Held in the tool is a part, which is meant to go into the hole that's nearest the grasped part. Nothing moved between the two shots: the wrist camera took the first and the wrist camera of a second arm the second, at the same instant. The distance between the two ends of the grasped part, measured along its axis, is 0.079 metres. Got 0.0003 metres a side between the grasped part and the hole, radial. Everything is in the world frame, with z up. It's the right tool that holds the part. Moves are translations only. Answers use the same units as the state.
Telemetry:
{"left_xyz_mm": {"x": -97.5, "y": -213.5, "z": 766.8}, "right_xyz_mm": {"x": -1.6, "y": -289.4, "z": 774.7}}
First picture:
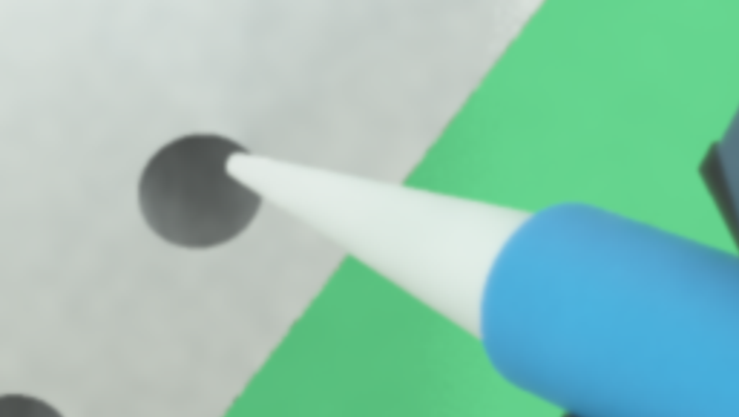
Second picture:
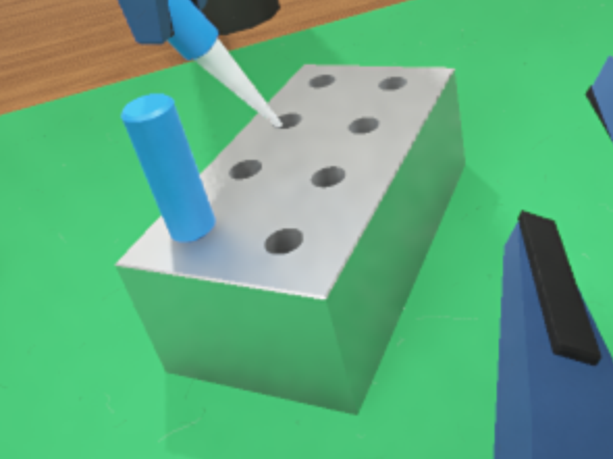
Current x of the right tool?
-1.6 mm
